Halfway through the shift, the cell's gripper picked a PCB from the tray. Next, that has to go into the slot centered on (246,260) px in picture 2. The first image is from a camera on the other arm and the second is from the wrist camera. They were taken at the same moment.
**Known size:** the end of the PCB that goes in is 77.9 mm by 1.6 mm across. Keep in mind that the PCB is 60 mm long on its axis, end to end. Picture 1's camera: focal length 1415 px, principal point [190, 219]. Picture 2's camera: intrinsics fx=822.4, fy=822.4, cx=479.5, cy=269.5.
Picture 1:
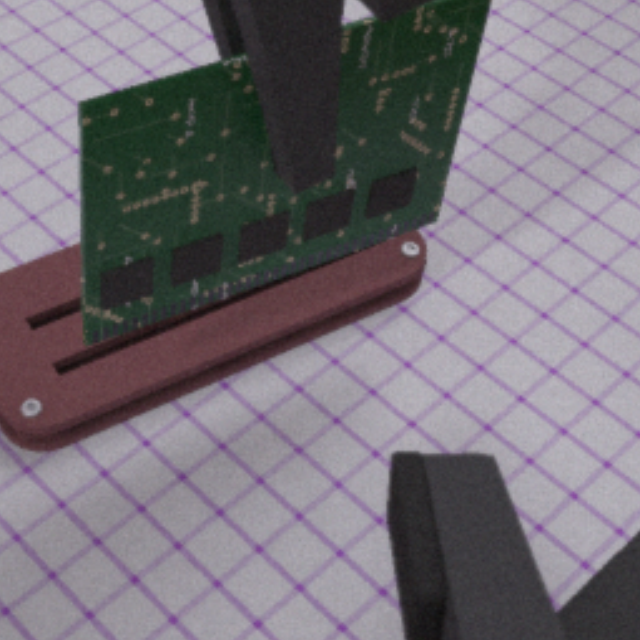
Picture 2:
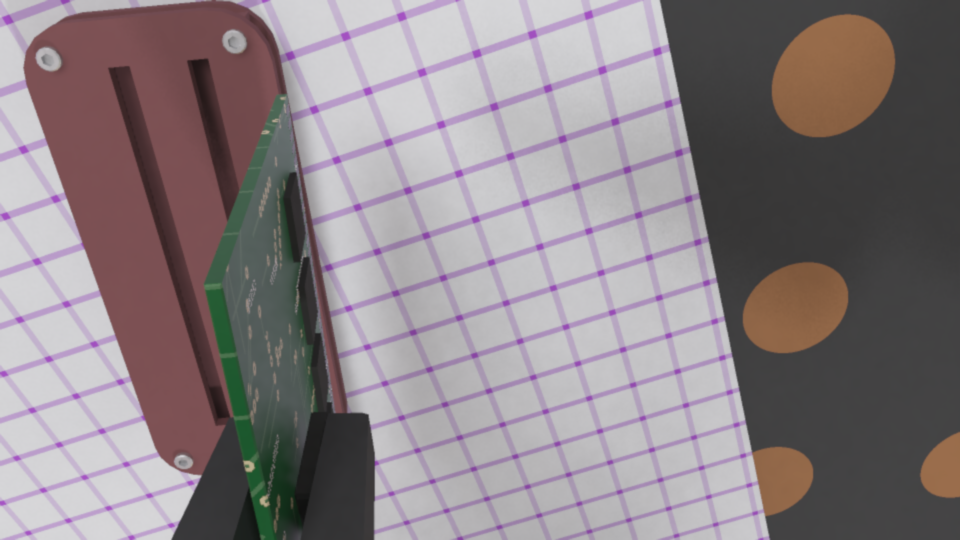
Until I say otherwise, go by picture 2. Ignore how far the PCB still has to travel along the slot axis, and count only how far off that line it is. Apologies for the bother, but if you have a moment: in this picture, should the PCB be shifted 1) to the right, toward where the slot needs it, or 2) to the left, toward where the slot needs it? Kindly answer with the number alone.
2
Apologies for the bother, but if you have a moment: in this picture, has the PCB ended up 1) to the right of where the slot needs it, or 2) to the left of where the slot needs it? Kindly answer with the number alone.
1
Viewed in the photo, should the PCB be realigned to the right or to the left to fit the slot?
Left
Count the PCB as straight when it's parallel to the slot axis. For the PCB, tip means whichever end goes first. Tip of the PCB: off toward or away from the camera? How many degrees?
Away, 2°
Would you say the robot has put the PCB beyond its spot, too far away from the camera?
No
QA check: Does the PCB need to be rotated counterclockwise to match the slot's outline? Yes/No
Yes
